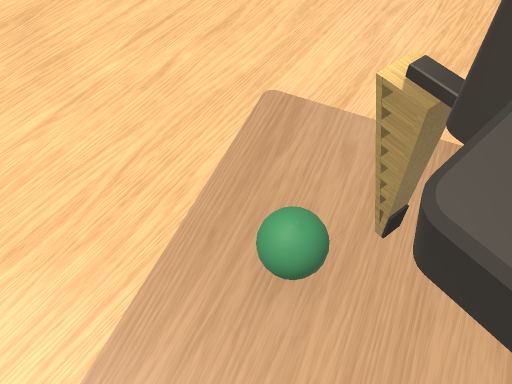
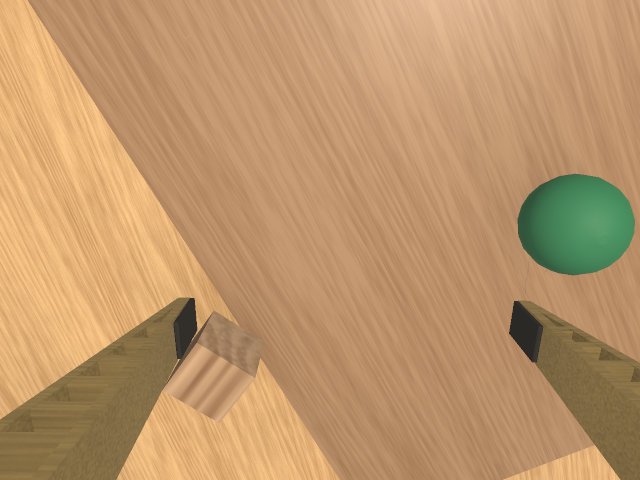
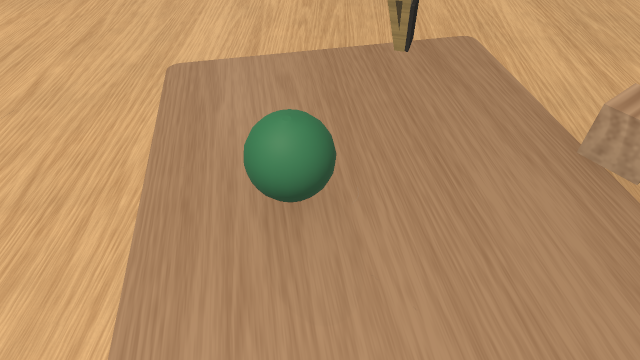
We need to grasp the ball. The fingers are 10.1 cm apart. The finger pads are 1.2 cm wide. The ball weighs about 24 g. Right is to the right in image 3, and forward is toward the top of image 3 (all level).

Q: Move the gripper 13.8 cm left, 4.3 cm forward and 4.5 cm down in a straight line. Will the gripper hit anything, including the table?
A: Yes.
